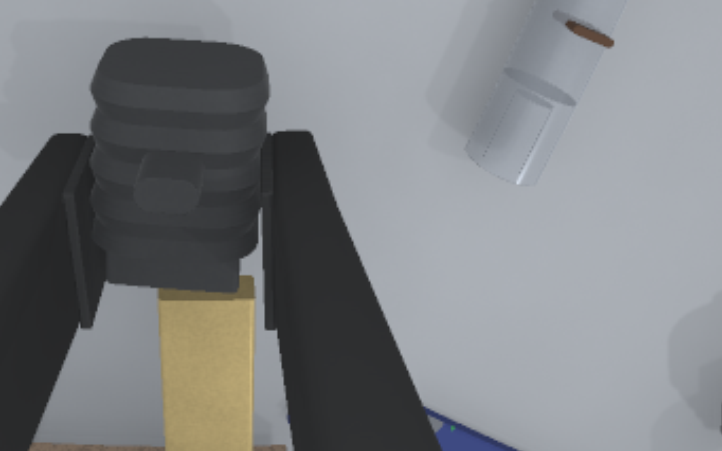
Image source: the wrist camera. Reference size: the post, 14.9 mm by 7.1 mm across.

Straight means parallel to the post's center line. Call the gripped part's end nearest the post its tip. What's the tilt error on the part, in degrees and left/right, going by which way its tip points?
3° left

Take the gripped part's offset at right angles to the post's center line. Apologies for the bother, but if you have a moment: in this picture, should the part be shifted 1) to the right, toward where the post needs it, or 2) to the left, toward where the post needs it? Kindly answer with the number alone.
1

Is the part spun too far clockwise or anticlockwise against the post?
clockwise

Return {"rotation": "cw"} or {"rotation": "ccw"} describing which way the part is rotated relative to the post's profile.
{"rotation": "cw"}

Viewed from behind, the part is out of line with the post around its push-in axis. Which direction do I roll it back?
Counterclockwise
